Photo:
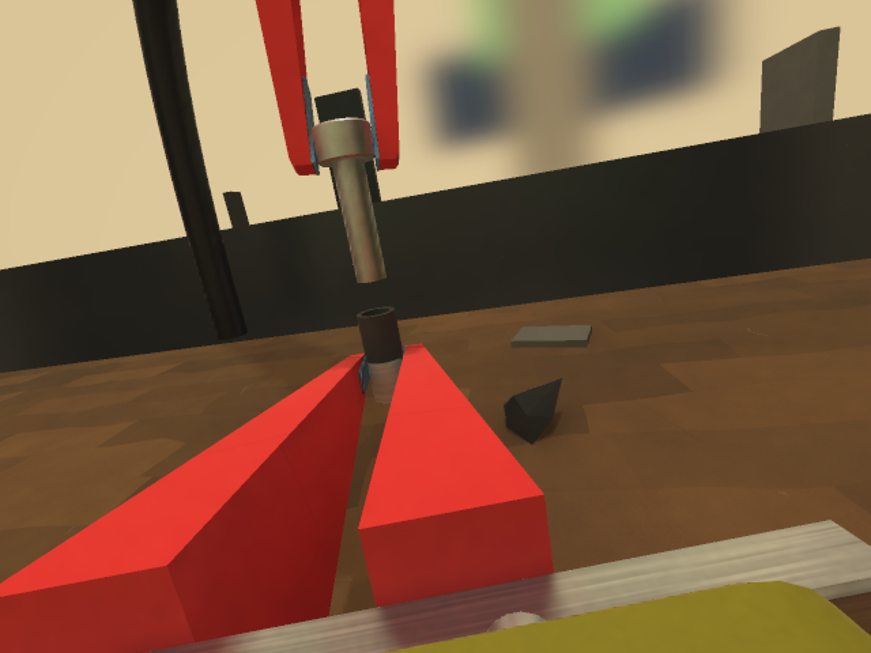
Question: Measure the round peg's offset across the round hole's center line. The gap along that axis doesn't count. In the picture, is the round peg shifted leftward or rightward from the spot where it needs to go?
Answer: It's shifted rightward.
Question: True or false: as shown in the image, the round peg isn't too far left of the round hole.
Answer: True
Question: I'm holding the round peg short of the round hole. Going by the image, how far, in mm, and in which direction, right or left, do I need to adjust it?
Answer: 0.9 mm, left
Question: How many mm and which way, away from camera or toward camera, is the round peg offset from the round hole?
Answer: 13.2 mm toward the camera.
